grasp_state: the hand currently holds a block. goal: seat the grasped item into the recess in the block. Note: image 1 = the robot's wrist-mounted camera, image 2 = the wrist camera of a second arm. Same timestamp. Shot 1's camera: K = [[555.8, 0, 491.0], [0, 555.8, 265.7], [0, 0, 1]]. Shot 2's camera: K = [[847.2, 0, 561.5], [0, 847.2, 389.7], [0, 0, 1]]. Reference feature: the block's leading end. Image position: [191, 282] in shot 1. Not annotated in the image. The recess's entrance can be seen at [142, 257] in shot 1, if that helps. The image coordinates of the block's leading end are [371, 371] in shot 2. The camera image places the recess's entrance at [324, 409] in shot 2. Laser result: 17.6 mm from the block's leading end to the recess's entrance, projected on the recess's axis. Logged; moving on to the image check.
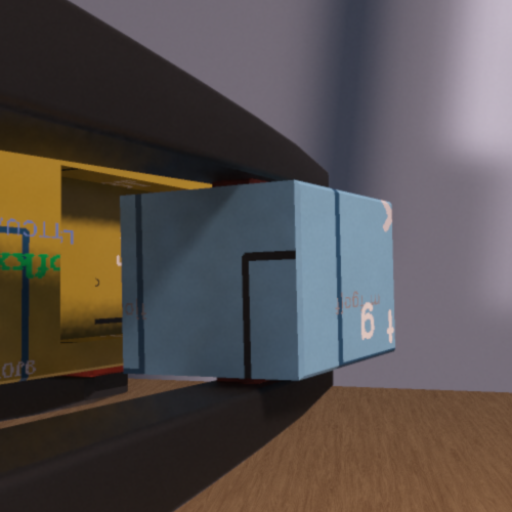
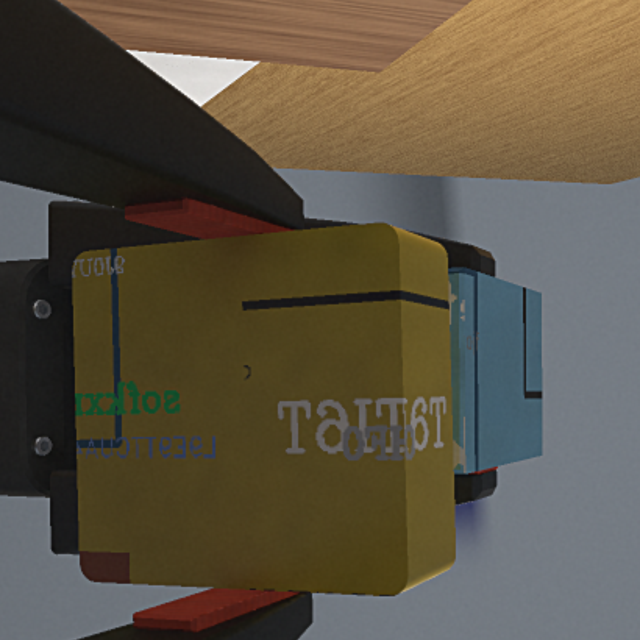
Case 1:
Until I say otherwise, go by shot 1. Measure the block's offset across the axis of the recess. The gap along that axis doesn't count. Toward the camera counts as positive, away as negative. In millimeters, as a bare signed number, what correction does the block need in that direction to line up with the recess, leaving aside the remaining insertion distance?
-1

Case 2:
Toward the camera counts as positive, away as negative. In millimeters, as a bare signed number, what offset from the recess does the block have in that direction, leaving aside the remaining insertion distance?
1

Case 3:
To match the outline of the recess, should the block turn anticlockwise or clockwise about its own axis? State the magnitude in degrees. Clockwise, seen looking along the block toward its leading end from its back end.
1° clockwise

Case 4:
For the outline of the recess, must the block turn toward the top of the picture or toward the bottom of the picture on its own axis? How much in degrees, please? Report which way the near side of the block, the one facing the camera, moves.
1° up

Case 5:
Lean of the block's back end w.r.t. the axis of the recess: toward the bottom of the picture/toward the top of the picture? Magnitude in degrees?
0°
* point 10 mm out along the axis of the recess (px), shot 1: [170, 256]
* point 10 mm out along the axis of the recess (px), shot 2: [354, 407]
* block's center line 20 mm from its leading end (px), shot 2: [417, 373]
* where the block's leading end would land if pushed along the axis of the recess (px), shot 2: [320, 370]
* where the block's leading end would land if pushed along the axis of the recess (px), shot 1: [140, 283]

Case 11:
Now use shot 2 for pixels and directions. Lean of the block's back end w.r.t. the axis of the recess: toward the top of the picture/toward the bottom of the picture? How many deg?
0°
